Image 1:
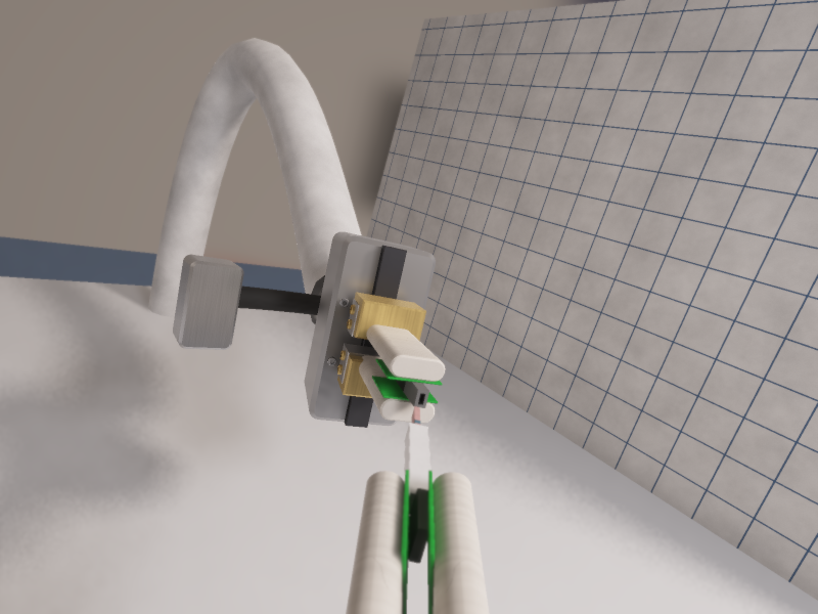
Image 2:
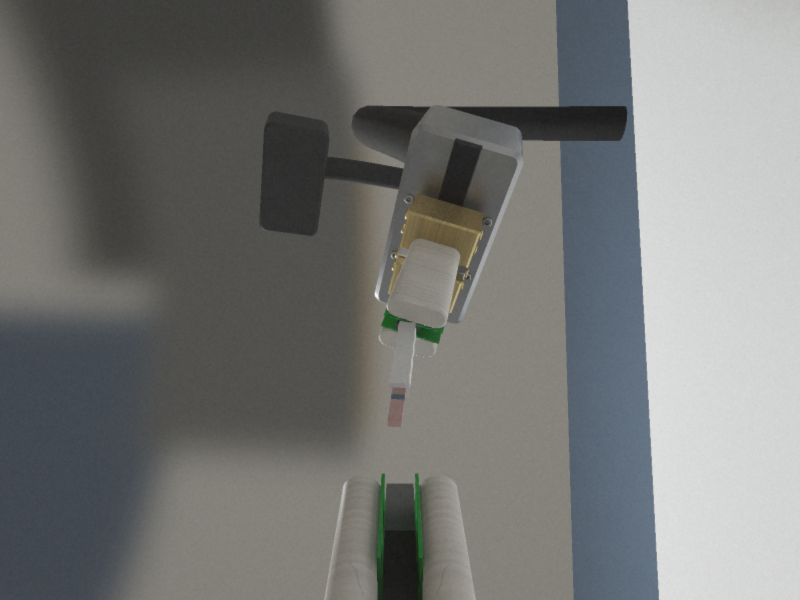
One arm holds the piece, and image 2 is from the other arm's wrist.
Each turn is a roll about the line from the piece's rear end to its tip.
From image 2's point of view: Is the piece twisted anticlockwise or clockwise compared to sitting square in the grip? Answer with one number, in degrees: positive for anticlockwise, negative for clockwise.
14
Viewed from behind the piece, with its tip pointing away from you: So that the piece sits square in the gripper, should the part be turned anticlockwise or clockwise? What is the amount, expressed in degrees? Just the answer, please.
anticlockwise, 14°
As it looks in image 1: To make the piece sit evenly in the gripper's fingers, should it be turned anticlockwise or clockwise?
anticlockwise
